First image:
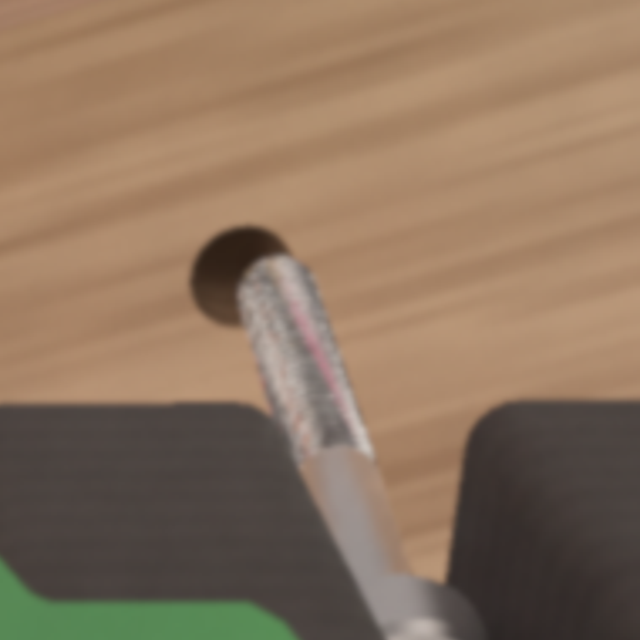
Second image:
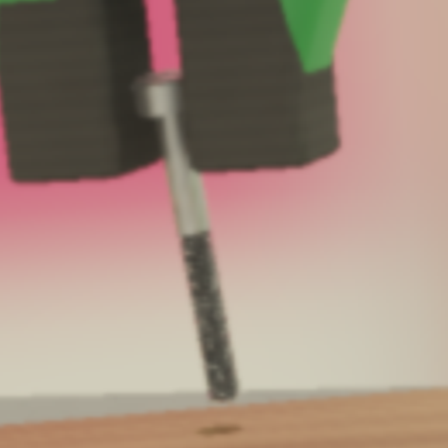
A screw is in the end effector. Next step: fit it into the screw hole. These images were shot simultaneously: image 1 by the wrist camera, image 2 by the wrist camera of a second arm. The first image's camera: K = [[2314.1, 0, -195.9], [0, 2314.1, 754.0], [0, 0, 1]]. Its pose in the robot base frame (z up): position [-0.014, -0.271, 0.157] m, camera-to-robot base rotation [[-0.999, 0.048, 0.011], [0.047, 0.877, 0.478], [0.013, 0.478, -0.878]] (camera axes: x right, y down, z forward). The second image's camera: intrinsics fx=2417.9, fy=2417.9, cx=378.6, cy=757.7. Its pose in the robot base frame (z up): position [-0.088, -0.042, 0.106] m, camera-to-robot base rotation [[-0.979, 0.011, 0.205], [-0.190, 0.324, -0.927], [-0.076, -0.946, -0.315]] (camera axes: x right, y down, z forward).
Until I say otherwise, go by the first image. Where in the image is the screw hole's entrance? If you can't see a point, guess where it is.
[242, 277]

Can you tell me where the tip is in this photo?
[276, 290]

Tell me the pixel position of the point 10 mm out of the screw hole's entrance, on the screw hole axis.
[292, 360]

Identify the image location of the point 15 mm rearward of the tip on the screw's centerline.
[336, 487]

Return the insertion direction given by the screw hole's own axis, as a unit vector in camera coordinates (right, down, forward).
[-0.01, -0.48, 0.88]

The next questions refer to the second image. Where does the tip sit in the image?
[225, 397]

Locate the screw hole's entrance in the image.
[218, 430]

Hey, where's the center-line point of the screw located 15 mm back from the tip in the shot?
[193, 226]

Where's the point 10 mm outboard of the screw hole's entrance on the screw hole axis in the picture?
[206, 314]

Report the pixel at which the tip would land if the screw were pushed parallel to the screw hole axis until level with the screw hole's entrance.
[228, 429]

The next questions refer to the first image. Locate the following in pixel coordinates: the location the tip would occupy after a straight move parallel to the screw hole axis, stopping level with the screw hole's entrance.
[263, 269]

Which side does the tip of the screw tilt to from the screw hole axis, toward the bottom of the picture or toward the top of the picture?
up

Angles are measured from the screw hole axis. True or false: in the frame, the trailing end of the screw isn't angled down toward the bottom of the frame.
False

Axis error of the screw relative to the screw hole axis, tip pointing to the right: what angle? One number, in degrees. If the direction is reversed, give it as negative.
+2

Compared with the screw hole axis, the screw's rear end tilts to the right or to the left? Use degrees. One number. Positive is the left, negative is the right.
+2

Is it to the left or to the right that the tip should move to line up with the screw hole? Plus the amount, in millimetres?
1 mm left

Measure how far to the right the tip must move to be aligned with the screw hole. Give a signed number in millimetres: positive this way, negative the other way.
-1

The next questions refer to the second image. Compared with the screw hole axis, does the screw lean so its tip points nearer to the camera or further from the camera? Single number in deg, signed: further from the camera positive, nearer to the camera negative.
+7

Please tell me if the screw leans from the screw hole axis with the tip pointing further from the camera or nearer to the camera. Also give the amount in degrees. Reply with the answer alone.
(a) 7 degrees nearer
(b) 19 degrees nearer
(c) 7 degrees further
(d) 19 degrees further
c
